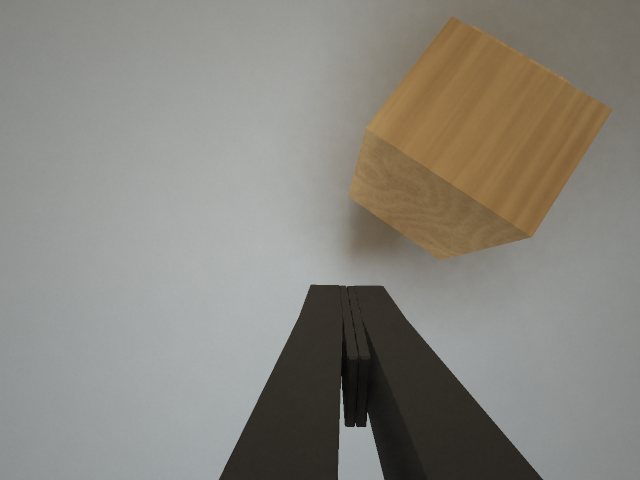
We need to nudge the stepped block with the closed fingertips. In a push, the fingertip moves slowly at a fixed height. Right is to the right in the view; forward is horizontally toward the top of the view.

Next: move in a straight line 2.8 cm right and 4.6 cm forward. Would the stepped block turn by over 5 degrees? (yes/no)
no

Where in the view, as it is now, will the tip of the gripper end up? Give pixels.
[421, 180]
